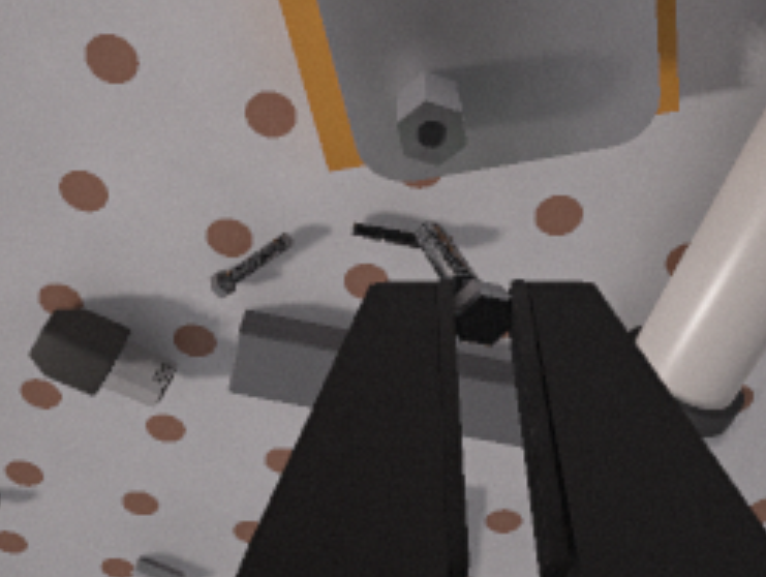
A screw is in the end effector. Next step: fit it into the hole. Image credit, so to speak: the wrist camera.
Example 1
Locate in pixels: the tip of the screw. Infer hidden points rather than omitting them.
(429, 234)
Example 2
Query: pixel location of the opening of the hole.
(432, 134)
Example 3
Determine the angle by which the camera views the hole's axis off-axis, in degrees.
26°
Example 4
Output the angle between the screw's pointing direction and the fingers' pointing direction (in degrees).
31°
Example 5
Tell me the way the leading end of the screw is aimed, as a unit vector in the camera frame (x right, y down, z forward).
[-0.21, -0.24, 0.95]
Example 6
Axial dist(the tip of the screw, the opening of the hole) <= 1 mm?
no
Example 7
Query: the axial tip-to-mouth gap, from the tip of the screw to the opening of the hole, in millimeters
8 mm
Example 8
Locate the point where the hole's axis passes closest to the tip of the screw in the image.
(433, 160)
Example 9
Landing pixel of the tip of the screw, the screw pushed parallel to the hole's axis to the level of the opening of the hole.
(428, 203)
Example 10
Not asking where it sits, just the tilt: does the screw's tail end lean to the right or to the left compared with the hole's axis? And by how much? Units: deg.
right, 14°
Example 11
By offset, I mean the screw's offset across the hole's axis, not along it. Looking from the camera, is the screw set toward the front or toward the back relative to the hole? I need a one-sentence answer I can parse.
It is set toward the back.
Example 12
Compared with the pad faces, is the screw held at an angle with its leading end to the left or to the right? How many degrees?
left, 13°
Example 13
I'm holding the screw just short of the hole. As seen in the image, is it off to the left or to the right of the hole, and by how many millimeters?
To the left, 1 mm
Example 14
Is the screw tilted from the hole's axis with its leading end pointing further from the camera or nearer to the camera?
further
